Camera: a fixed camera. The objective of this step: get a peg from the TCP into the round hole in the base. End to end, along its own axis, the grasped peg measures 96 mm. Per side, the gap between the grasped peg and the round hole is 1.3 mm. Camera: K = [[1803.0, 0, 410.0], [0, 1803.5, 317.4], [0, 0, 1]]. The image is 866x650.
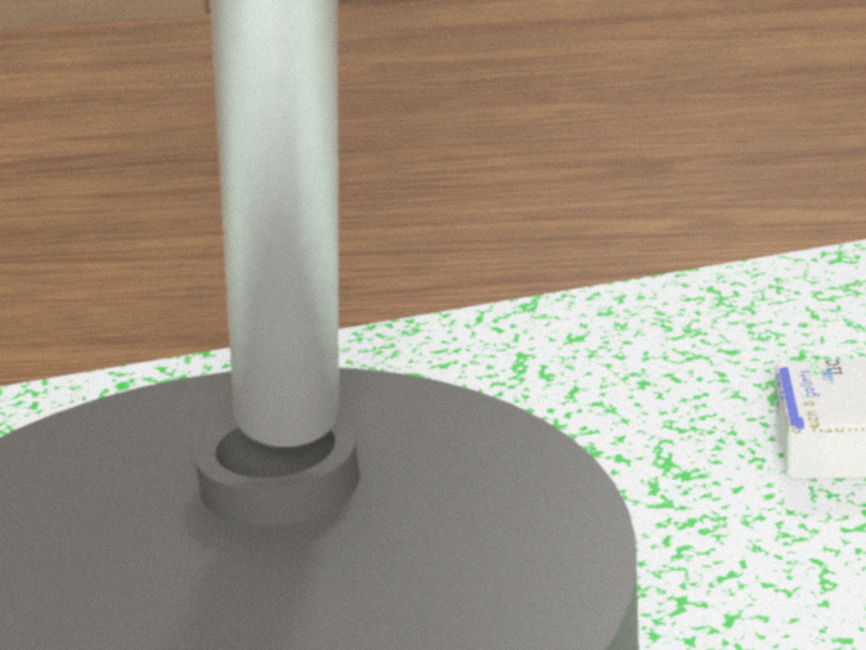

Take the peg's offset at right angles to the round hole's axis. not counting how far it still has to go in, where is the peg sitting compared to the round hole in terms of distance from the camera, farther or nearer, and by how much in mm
nearer, 3.5 mm

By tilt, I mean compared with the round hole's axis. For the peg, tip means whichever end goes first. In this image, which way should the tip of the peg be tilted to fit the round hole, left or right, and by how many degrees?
Right, 3.7 degrees

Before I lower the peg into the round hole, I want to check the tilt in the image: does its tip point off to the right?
No

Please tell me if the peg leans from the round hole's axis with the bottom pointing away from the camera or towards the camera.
away
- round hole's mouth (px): [275, 446]
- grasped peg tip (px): [286, 408]
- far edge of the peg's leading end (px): [282, 372]
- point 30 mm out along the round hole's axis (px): [251, 262]
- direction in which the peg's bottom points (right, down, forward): [-0.02, 0.74, 0.67]
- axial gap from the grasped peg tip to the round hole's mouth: 7.9 mm
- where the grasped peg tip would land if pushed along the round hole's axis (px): [292, 455]
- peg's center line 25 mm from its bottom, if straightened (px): [266, 251]
